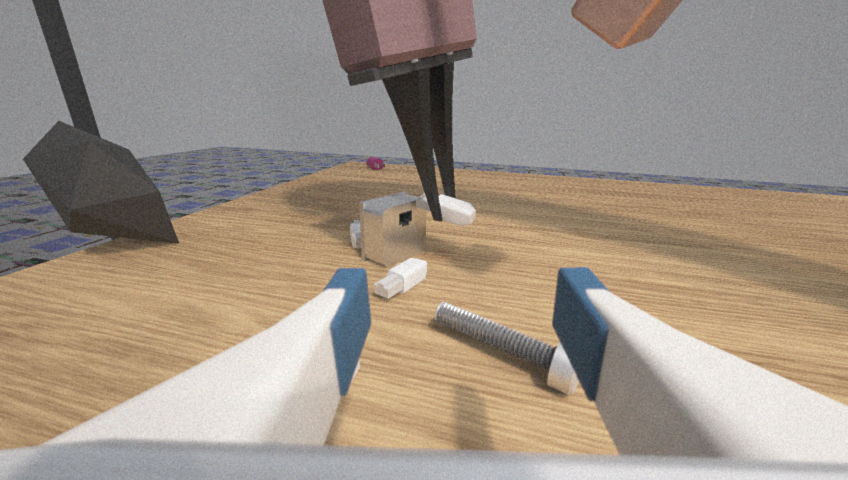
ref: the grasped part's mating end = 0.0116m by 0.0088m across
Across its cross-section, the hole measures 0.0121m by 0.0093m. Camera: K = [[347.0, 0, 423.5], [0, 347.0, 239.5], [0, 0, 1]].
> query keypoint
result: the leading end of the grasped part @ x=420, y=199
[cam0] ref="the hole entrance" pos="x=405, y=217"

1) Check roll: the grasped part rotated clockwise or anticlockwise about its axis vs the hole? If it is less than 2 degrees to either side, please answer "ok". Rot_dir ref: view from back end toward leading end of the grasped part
anticlockwise
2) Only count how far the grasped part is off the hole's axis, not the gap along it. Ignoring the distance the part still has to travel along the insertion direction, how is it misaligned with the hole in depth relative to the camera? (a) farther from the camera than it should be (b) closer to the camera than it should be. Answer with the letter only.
a
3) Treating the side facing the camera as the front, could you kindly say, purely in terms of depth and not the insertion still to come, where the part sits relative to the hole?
Behind it
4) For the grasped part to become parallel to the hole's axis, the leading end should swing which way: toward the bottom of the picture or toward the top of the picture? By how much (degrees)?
down, 3 degrees
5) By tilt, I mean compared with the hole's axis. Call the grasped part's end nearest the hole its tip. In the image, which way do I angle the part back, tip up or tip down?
Tip down
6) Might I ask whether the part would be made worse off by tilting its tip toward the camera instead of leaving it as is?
Yes
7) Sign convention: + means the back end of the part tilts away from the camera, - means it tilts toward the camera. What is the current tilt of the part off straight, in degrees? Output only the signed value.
+11
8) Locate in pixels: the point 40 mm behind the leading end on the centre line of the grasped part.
x=466, y=215
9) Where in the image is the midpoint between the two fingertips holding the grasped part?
x=445, y=215
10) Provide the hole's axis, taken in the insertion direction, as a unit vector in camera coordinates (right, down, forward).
[-0.76, -0.26, 0.60]
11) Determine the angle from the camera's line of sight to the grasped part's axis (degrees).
62 degrees
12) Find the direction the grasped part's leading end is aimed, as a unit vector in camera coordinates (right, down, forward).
[-0.85, -0.32, 0.42]
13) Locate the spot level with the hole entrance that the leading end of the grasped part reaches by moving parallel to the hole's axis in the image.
x=418, y=199
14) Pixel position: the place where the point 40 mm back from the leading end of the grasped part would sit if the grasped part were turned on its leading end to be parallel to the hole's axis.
x=462, y=210
